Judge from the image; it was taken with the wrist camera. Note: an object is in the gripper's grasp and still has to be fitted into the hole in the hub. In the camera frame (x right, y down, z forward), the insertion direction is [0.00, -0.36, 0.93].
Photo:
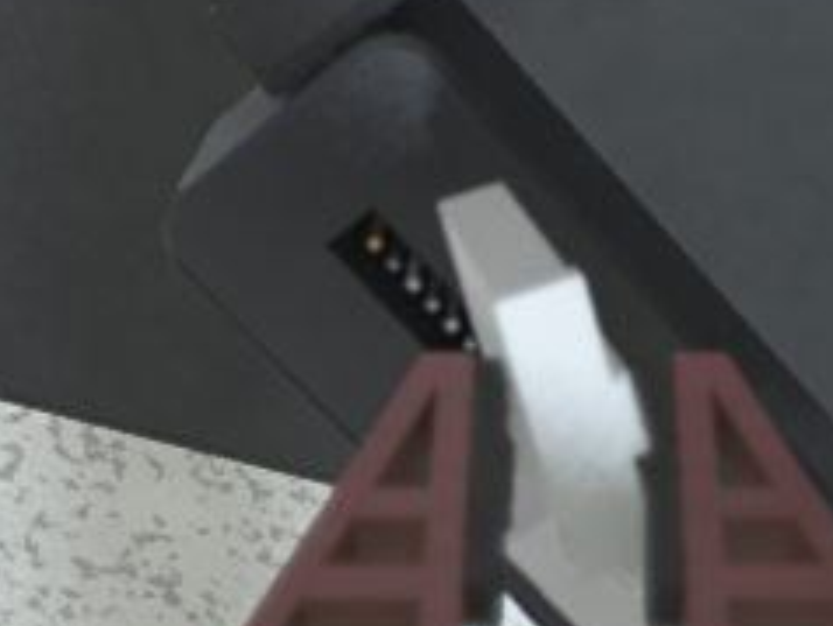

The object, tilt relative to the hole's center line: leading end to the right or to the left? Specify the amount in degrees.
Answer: 10.4° left
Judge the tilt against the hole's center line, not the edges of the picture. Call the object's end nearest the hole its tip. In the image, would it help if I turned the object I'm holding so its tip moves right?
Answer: Yes
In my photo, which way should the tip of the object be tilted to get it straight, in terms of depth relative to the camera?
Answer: Toward the camera
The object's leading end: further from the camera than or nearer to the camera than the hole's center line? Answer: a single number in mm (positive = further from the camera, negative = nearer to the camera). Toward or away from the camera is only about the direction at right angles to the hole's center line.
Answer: -7
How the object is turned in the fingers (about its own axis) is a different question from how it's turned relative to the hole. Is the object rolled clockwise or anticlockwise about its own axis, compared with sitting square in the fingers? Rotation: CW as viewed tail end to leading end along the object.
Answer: anticlockwise
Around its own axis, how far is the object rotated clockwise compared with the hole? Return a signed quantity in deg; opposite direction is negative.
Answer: +25.3
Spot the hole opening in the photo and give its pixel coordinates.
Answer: (421, 302)
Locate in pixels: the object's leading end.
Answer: (500, 299)
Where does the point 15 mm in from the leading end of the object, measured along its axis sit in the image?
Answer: (536, 360)
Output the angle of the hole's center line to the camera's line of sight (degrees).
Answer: 25.8
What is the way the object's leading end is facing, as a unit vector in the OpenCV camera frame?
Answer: [-0.20, -0.22, 0.95]
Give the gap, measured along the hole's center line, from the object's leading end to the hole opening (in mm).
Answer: 13
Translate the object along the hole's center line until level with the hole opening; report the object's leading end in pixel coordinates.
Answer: (506, 235)
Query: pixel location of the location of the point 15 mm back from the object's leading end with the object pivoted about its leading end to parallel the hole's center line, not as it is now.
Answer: (492, 391)
